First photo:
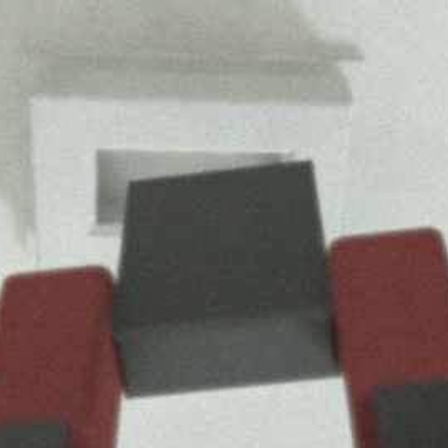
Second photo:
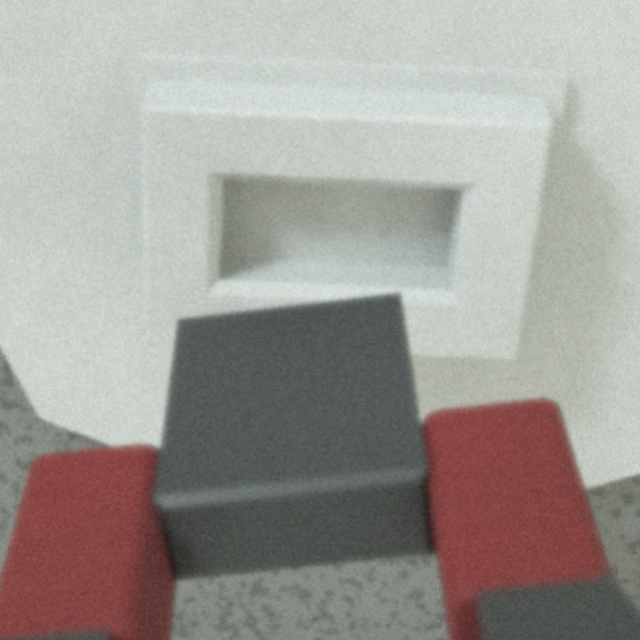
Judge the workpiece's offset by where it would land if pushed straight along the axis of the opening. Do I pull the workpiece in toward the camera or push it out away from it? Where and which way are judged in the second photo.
Pull it in toward the camera, 5 mm.

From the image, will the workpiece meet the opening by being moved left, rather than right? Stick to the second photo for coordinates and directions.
No

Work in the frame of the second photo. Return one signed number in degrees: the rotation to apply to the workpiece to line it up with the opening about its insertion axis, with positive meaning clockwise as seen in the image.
10

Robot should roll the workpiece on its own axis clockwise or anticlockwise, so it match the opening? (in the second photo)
clockwise
